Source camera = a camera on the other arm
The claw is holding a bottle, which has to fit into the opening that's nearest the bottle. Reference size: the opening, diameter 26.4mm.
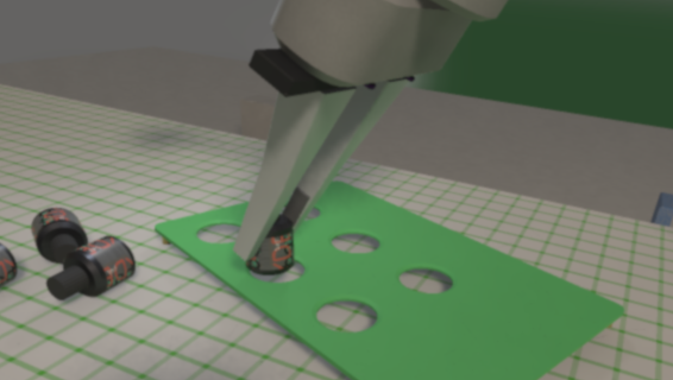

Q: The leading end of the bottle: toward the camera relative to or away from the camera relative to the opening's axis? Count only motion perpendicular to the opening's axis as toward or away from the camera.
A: toward
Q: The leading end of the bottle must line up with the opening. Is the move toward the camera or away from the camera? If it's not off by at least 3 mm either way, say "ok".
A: away
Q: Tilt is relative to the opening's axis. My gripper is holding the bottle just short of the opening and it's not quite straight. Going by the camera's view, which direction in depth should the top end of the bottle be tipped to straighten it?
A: Toward the camera
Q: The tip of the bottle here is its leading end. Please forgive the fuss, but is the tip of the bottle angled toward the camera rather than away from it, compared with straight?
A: Yes
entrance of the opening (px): (277, 267)
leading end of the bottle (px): (270, 267)
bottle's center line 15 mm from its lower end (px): (268, 237)
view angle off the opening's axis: 61.7°
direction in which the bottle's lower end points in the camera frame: [-0.03, 0.91, 0.42]
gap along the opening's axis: 3.9 mm
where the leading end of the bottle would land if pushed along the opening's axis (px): (270, 274)
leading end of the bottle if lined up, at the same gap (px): (277, 260)
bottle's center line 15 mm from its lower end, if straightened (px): (269, 238)
